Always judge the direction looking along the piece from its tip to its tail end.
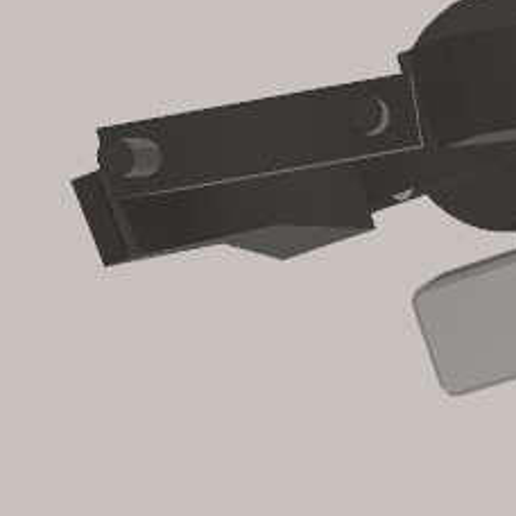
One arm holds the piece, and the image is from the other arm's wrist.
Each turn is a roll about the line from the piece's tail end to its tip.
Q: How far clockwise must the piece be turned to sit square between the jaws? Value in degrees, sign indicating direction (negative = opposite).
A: -9
